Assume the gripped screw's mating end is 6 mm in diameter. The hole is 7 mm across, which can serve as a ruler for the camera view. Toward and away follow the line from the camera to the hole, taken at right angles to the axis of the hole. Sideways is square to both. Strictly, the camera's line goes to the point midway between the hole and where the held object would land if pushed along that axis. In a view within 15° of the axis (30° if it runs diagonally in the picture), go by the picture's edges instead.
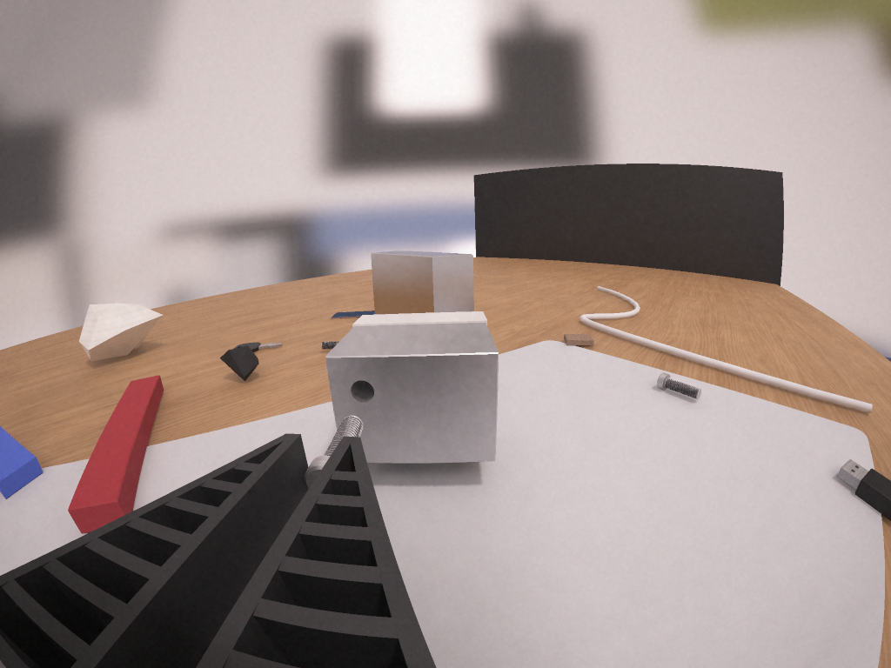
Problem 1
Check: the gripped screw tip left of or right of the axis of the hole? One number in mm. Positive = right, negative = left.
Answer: 1.6

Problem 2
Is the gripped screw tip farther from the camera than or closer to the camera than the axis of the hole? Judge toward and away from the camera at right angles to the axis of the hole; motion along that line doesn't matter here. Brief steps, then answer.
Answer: Tip at (352, 424), hole at (362, 391)
Gap along the axis ≈ 13.0 mm
Pushed straight in, it lands at (363, 402)
Its miss has a component of 9.7 px farther from the camera
Scale that way ≈ 3.0 px/mm
Offset = 9.7 / 3.0 = 3.2 mm
Answer: Farther

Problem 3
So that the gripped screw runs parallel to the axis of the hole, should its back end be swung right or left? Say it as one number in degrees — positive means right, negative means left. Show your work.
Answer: Tip at (352, 424)
10 mm back along its center line: (343, 445)
If it were straight, that would be at (343, 445)
The difference has a component of 0.0 px left
At about 4.23 px/mm, that's 0.0 / 4.23 = 0.0 mm
Its back end leans asin(0.0 / 10) = 0° that way
Answer: 0
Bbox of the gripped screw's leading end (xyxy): [342, 414, 363, 434]
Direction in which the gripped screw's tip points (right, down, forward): [0.00, -0.27, 0.96]
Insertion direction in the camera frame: [0.00, -0.27, 0.96]
